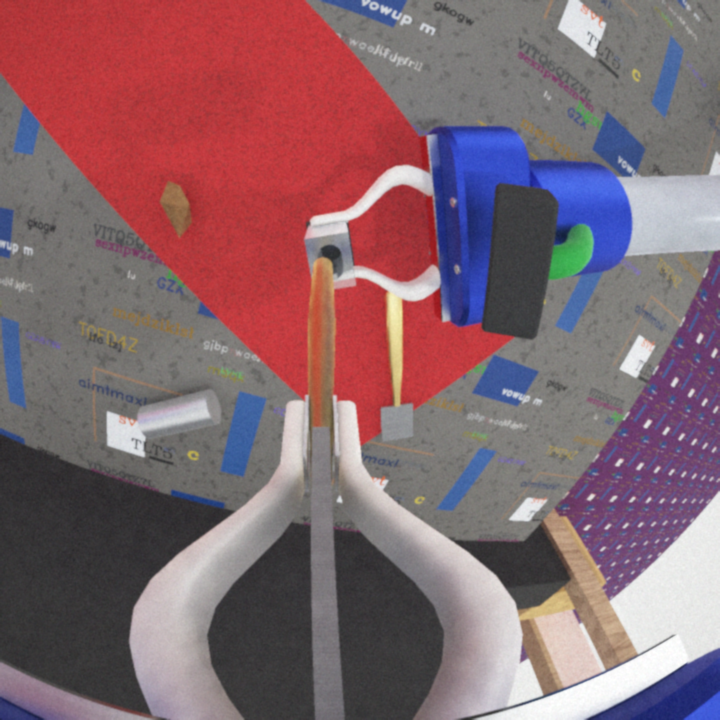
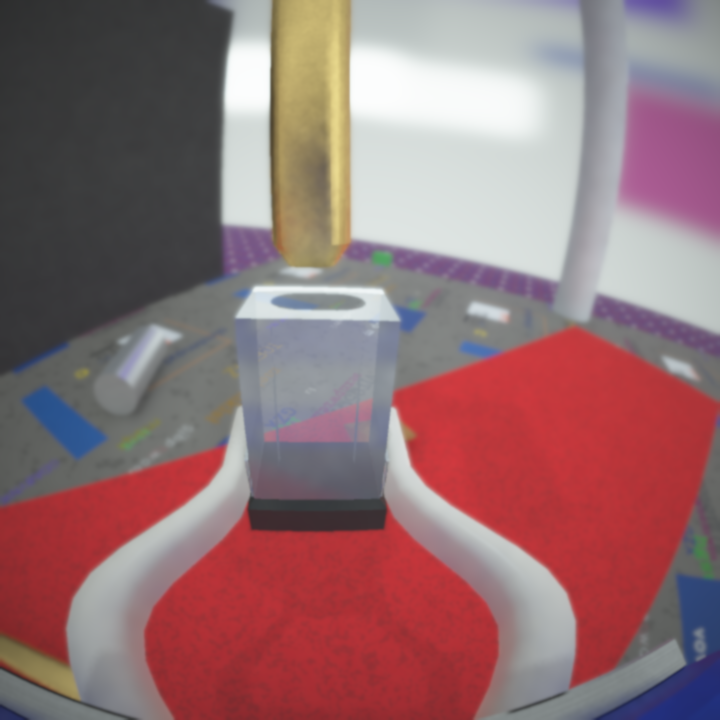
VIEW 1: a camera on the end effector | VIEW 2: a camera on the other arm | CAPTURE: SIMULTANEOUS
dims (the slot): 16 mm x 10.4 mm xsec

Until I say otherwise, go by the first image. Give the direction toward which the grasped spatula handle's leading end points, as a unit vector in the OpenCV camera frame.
[-0.08, -0.54, 0.84]
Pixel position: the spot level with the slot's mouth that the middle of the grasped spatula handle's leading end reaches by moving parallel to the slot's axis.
(323, 266)
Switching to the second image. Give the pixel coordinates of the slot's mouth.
(318, 301)
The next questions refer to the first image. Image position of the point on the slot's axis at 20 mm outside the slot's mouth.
(330, 276)
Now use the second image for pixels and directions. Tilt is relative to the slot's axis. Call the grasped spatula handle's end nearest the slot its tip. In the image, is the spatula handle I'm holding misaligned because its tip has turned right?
Yes
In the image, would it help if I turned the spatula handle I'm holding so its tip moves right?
No
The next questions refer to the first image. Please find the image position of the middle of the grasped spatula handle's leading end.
(322, 270)
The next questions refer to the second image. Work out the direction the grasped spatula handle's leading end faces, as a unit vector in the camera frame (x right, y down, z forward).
[0.00, 0.91, 0.42]
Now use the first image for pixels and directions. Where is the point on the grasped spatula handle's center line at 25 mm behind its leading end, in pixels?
(322, 293)
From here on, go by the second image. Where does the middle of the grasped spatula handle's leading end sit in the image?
(312, 265)
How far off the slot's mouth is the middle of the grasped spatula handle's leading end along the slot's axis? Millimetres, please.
5.4 mm
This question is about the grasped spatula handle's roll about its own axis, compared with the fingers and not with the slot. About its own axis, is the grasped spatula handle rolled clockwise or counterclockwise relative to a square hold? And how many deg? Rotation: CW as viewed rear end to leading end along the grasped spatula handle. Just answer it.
0°
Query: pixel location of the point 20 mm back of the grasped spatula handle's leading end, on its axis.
(309, 148)
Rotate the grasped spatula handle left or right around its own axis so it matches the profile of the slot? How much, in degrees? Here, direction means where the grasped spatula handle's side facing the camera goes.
11° right
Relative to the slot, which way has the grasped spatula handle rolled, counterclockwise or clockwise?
clockwise
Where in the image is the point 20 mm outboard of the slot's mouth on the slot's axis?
(322, 179)
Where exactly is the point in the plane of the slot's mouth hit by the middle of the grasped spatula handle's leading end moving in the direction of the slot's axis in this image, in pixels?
(311, 295)
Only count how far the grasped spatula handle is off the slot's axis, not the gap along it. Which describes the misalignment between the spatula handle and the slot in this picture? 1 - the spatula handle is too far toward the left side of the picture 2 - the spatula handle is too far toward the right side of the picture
1
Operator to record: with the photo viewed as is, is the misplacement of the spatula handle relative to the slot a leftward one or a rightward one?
Leftward
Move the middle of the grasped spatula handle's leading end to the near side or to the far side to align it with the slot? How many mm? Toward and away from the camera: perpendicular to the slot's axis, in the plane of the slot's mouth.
3.6 mm to the near side
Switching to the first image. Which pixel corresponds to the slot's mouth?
(330, 262)
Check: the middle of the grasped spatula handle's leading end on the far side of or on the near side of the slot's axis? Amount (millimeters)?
1.8 mm to the far side
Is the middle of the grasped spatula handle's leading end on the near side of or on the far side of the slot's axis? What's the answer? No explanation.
far side
